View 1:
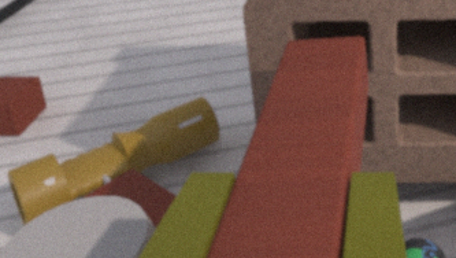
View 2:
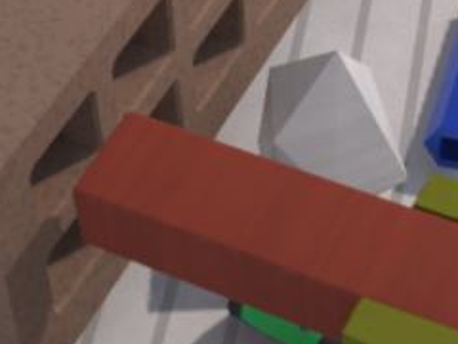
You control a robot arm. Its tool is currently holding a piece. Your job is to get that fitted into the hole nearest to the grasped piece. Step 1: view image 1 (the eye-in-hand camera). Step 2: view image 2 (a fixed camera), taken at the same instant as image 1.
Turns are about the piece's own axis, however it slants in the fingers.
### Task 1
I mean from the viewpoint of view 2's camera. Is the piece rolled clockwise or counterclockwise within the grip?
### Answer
counterclockwise
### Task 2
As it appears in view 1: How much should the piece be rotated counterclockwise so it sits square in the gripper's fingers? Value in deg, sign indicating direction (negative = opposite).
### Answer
-4
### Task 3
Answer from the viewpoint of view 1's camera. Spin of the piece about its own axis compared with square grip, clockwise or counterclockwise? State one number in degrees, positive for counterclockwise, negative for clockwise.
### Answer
4
